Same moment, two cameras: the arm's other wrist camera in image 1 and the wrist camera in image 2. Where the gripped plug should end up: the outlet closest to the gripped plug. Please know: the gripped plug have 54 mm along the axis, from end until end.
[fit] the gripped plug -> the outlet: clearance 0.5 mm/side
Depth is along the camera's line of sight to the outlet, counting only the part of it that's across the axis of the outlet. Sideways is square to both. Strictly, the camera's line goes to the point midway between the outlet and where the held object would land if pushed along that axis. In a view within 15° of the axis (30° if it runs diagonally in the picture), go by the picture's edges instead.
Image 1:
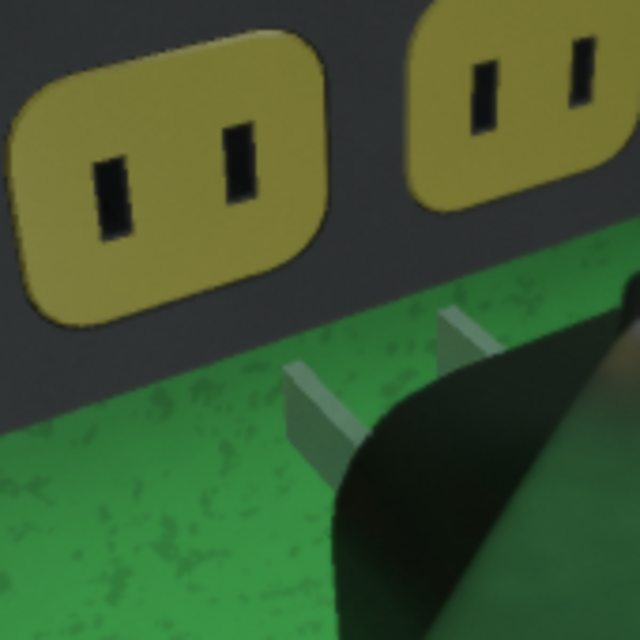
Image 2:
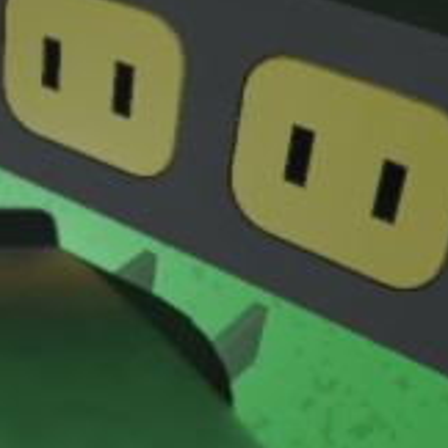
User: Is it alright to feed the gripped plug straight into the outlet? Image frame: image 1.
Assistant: Yes. It's lined up and straight, so guide it straight in.
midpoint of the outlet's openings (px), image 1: (177, 181)
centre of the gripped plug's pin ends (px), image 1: (368, 368)
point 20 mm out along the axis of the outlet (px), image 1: (277, 282)
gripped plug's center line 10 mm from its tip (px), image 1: (445, 442)
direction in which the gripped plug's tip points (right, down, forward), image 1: [-0.61, -0.42, 0.67]
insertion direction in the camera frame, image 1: [-0.61, -0.42, 0.67]
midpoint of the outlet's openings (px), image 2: (343, 173)
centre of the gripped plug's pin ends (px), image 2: (202, 301)
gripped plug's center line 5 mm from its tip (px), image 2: (175, 325)
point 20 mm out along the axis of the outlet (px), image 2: (270, 240)
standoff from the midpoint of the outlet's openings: 0.034 m
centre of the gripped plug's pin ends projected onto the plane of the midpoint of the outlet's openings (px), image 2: (343, 176)
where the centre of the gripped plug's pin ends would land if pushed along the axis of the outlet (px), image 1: (177, 177)
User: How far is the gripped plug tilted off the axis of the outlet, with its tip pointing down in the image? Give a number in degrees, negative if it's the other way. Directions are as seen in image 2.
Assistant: 0
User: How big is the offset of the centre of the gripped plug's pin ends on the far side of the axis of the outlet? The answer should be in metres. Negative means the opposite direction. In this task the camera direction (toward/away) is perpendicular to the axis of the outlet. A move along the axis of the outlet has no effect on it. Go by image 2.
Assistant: 0.000
